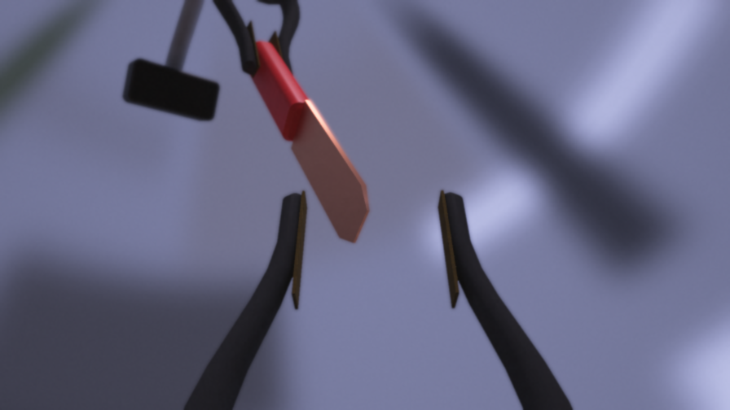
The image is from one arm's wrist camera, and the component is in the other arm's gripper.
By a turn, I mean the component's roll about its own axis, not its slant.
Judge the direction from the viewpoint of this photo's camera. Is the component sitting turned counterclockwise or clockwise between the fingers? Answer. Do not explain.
Counterclockwise

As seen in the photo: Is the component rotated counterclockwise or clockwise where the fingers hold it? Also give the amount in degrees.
Counterclockwise, 10°

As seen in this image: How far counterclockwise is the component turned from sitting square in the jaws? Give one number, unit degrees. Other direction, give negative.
10
